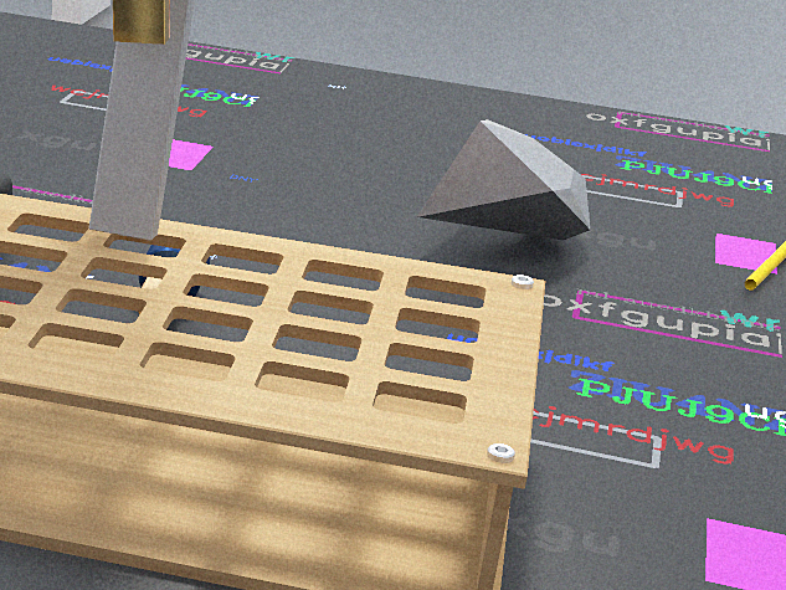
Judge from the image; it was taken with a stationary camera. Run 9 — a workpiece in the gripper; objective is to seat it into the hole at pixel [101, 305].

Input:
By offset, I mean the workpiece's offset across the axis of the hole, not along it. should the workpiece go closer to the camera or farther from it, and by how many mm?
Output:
closer to the camera, 36 mm
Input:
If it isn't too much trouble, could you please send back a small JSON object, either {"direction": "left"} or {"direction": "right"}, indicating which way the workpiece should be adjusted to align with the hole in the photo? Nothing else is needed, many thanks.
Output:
{"direction": "left"}
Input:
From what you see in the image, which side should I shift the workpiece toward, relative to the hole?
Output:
The left
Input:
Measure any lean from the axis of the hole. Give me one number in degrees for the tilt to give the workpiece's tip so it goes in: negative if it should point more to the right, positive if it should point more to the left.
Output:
-5.0°
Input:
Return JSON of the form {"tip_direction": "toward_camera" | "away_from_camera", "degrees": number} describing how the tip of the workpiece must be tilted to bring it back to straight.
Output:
{"tip_direction": "away_from_camera", "degrees": 13.0}
